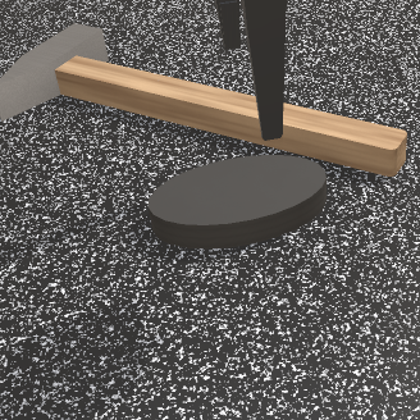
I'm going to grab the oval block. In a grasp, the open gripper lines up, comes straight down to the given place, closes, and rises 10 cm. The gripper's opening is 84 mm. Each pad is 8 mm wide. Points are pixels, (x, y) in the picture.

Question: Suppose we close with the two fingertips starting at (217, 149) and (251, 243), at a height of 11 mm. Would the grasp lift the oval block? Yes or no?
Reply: Yes
